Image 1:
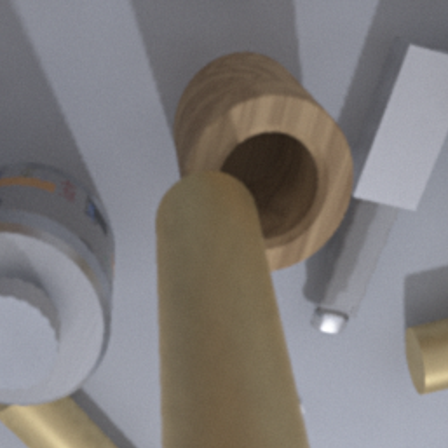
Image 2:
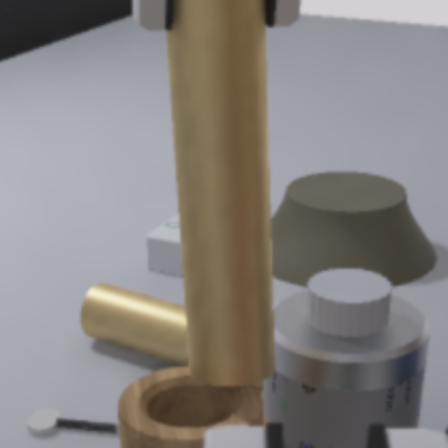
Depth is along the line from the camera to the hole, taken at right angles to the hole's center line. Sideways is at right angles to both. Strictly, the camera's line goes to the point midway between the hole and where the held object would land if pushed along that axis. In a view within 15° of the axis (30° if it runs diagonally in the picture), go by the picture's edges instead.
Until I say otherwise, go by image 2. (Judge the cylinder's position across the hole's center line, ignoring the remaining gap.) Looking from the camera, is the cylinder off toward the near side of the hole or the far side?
Far side
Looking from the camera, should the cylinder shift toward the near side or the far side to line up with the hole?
Near side
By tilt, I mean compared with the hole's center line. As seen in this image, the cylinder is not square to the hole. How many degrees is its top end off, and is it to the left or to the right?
3 degrees, to the left
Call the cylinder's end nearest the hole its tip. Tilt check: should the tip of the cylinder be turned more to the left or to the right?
left
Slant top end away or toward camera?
toward
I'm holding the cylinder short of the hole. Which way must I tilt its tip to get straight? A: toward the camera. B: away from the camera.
B
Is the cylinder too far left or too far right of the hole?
right
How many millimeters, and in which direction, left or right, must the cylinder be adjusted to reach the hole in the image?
12 mm, left
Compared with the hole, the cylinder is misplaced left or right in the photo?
Right
